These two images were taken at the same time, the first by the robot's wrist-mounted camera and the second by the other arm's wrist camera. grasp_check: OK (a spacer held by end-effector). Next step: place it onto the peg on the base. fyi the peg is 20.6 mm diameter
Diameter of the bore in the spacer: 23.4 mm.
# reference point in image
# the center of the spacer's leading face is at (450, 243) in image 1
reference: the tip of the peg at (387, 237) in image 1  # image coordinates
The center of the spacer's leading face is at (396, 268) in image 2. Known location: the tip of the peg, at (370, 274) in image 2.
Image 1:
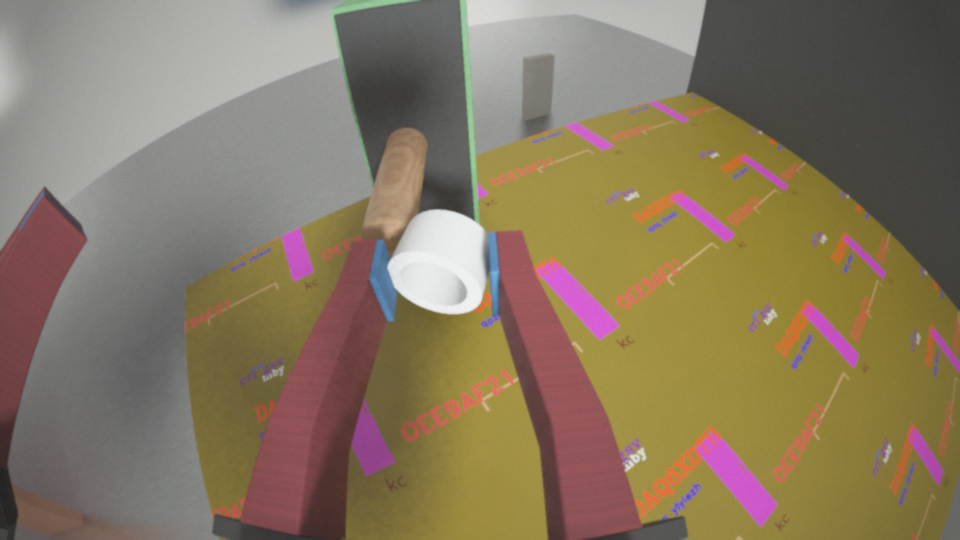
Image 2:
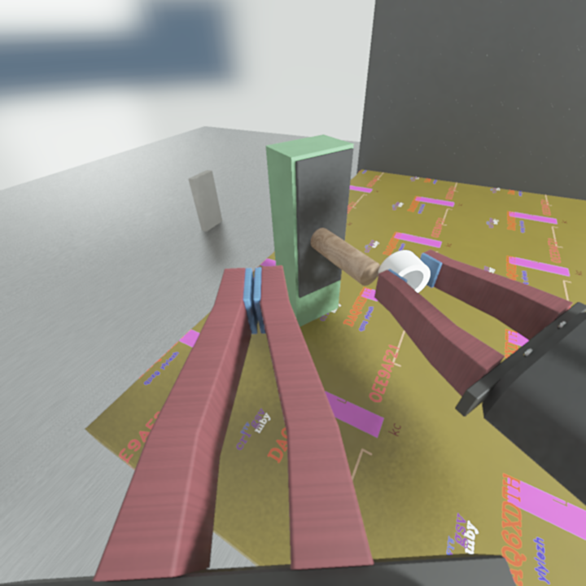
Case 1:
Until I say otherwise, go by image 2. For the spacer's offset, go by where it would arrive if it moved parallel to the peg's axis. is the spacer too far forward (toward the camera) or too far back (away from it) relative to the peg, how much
too far back, 18 mm
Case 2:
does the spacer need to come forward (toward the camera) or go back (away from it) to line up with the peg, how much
forward, 18 mm
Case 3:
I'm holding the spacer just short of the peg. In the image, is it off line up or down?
up
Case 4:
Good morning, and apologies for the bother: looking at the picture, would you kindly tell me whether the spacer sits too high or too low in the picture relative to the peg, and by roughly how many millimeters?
Too high, by 15 mm
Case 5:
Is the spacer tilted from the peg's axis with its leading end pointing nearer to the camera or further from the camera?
Further
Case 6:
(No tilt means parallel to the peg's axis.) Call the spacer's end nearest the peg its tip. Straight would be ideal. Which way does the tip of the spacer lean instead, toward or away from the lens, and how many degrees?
Away from the lens, 11.4°
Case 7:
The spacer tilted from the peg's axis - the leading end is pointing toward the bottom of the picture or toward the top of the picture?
Up
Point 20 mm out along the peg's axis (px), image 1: (380, 279)
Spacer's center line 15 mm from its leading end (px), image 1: (437, 276)
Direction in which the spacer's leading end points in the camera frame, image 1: [0.23, -0.76, 0.61]
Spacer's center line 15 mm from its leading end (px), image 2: (406, 279)
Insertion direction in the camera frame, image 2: [-0.53, -0.54, 0.65]
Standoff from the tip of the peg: 5 mm
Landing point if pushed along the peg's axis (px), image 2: (392, 265)
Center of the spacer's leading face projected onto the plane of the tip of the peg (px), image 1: (450, 234)
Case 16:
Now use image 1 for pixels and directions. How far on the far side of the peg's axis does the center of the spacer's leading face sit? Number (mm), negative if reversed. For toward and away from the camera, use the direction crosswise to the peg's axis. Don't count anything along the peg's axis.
-5
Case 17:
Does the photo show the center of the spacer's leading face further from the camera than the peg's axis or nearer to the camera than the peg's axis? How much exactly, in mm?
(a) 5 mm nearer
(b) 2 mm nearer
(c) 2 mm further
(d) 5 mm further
a
